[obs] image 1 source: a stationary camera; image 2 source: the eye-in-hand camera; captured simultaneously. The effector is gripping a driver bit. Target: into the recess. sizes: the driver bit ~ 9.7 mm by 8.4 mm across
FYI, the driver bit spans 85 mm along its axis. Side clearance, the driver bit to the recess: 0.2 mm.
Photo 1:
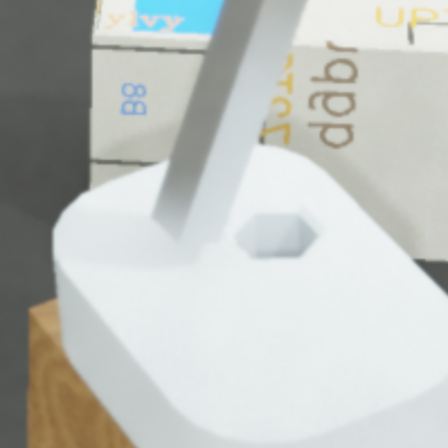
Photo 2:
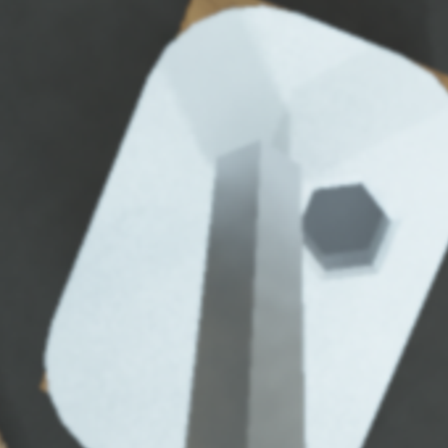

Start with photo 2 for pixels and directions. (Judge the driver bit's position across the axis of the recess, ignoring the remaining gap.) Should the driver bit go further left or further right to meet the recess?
right
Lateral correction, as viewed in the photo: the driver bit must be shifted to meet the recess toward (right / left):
Right
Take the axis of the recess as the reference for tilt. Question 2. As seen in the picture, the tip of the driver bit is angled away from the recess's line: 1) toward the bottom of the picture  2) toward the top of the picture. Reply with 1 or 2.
2
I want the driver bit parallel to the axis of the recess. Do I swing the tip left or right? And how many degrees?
right, 1.0°
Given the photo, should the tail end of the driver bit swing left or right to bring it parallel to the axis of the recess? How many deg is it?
left, 1.0°
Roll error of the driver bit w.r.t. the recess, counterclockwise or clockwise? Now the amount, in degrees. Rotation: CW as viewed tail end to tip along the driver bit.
counterclockwise, 16.0°
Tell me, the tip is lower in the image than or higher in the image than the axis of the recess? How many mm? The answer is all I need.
higher, 5.4 mm
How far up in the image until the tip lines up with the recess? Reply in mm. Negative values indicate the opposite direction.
-5.4
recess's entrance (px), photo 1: [275, 230]
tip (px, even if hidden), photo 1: [189, 218]
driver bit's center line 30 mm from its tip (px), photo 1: [250, 44]
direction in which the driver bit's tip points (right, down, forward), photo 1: [-0.18, 0.68, 0.71]
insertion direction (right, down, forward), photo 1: [0.08, 0.83, 0.56]
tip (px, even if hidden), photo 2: [256, 180]
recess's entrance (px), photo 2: [343, 228]
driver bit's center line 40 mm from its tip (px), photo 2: [245, 418]
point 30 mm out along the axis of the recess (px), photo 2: [351, 280]
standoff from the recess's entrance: 4.9 mm
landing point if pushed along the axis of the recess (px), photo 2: [258, 175]
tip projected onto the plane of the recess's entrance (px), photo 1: [191, 251]
